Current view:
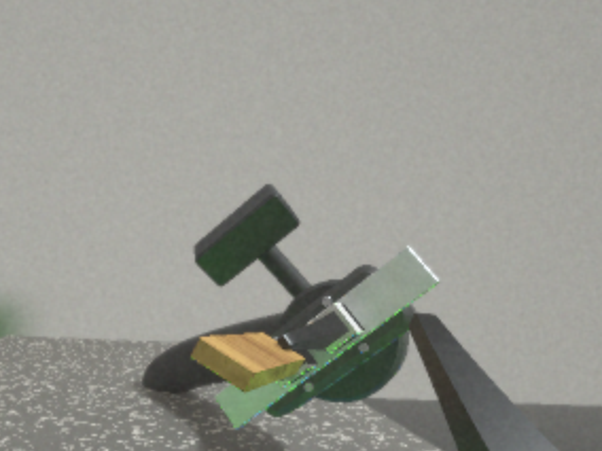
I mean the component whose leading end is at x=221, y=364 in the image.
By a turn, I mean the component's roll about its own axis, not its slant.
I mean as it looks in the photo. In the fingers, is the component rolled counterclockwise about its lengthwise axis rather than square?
yes
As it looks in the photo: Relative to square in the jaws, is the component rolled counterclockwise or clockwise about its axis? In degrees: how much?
22° counterclockwise
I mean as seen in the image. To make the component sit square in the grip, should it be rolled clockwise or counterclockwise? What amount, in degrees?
22° clockwise
